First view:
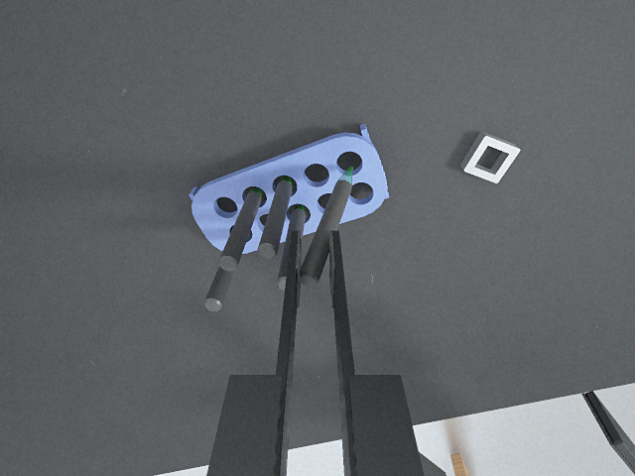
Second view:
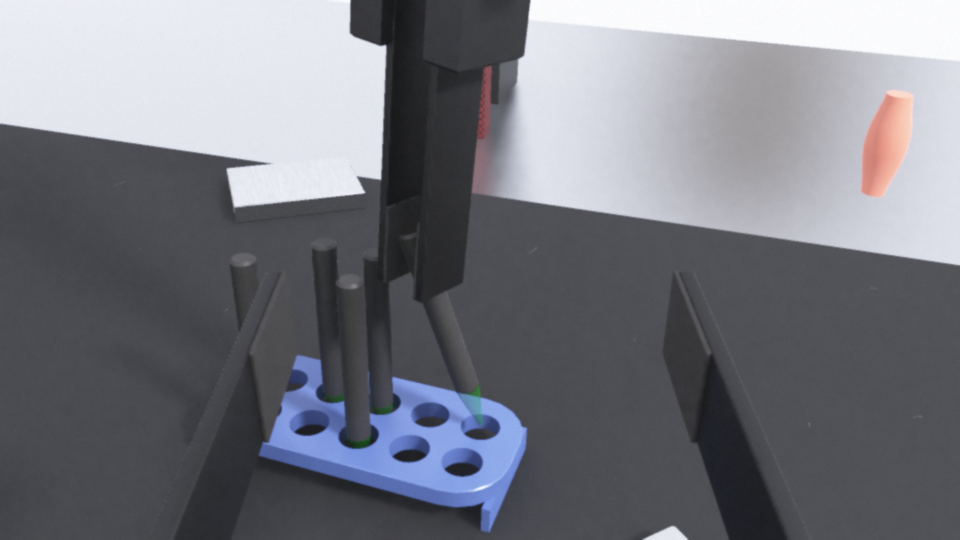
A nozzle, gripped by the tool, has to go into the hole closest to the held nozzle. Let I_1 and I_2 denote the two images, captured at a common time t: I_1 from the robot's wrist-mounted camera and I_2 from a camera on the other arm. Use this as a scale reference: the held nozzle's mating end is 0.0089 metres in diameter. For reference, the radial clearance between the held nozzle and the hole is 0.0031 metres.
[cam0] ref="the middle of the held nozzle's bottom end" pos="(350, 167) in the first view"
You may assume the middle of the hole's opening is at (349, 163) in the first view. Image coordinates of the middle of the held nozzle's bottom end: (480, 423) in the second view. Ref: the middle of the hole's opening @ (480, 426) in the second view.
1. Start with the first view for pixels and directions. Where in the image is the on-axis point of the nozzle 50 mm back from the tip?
(328, 225)

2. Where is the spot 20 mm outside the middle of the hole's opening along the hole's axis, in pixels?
(350, 178)

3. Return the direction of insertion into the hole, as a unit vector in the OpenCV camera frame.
[0.05, -0.54, 0.84]

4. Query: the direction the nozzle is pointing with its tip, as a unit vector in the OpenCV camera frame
[0.28, -0.67, 0.69]

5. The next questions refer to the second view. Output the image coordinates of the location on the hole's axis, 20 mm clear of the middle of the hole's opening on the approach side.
(481, 384)

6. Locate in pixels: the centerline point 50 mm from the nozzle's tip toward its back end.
(441, 315)

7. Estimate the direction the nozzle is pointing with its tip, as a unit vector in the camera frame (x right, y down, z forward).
[0.27, 0.84, 0.47]

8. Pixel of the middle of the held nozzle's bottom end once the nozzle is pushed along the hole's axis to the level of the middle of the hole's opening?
(480, 429)

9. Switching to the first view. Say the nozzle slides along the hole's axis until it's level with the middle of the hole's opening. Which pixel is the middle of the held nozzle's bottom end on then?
(350, 165)

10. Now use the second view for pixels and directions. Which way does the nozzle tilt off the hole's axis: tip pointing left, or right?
right

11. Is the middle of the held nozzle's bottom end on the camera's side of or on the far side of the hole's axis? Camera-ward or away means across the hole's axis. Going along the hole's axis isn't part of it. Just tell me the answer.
camera's side
